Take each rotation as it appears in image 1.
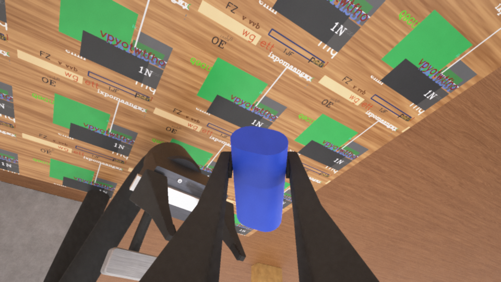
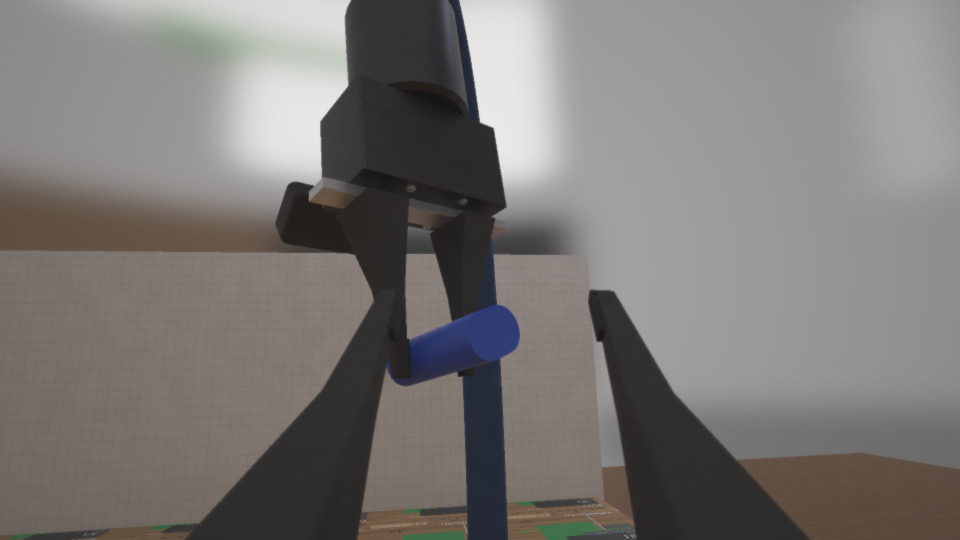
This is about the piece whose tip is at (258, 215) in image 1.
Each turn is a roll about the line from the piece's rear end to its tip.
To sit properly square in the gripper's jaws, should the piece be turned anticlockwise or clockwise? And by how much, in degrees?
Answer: 20.0° anticlockwise
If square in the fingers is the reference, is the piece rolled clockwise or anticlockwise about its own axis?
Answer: Clockwise
